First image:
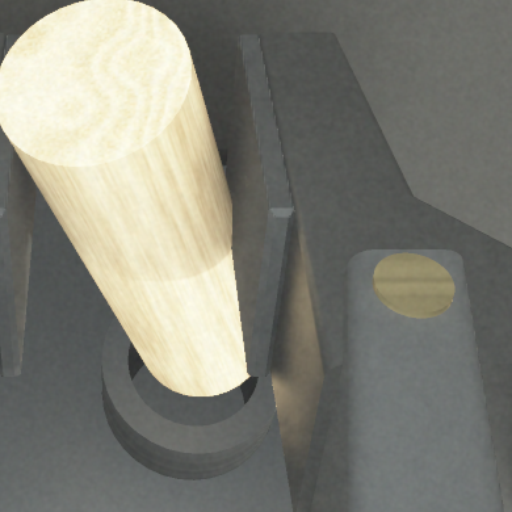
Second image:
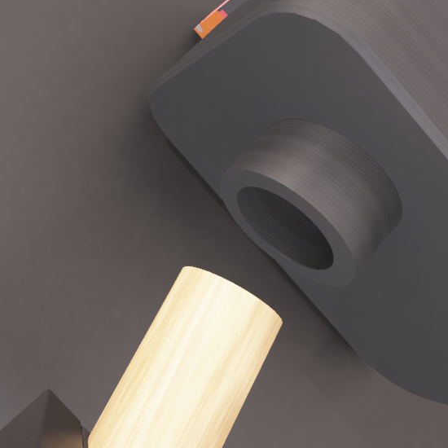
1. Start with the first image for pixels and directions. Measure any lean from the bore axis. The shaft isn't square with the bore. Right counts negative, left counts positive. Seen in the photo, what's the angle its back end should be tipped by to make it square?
-13°
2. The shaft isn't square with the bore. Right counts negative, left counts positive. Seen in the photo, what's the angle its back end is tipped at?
13°
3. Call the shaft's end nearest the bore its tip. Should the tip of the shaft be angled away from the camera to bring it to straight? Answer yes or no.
no
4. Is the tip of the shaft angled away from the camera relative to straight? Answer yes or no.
yes
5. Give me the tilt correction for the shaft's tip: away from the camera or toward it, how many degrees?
Toward the camera, 4°
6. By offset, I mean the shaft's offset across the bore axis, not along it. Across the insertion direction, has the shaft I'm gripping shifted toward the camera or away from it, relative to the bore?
It has shifted toward the camera.
